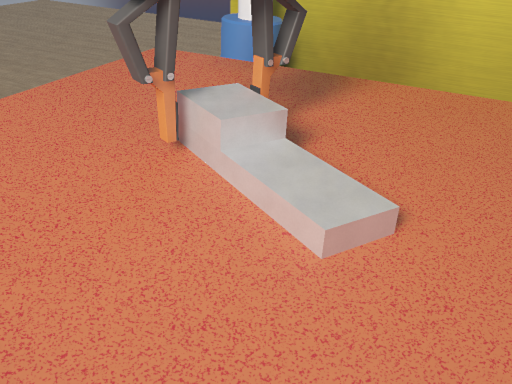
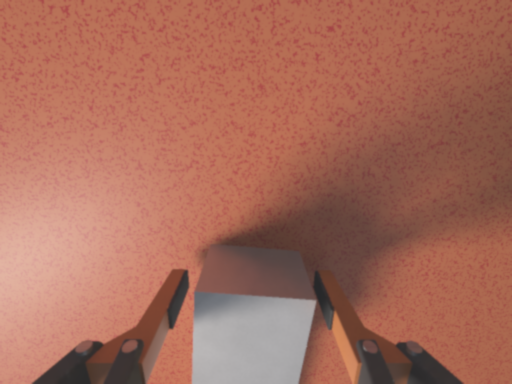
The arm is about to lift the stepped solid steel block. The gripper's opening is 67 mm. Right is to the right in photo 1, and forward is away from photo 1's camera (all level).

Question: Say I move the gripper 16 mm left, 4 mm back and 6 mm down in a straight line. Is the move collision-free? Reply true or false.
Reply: false
